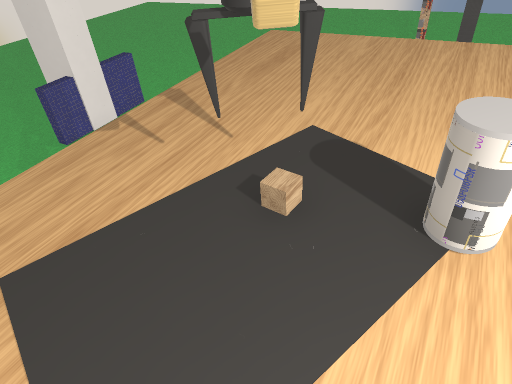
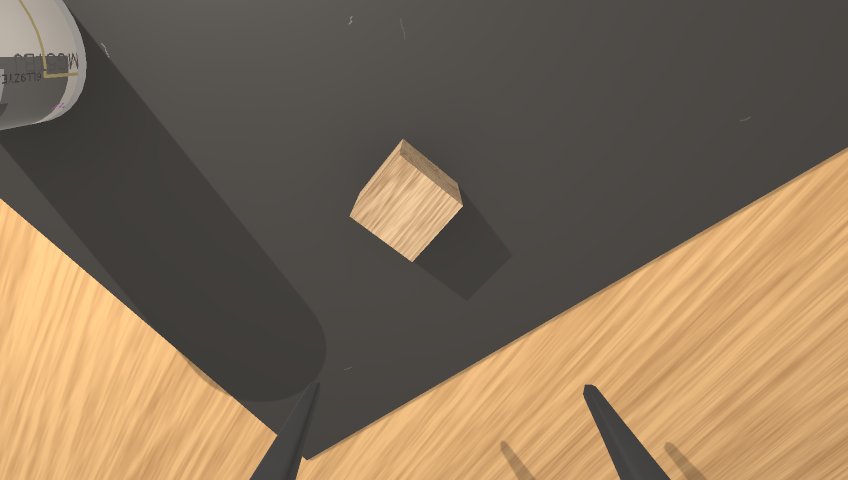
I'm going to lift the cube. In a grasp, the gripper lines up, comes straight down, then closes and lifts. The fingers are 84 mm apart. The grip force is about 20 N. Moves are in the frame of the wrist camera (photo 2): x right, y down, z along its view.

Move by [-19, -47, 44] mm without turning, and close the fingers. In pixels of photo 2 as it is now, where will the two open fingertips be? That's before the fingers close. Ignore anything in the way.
[298, 239] and [499, 241]

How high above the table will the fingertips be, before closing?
31 mm

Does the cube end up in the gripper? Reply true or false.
false

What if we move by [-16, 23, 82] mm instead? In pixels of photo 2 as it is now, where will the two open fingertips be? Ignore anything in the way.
[325, 380] and [492, 381]

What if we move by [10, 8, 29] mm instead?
[363, 384] and [582, 385]

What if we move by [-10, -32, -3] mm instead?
[286, 288] and [557, 290]

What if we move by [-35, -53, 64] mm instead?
[276, 227] and [457, 228]

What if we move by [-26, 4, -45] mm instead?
[151, 473] and [537, 476]

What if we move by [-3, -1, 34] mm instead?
[332, 357] and [545, 358]

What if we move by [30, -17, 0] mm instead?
[414, 333] and [678, 335]

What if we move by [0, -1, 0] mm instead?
[320, 384] and [583, 386]
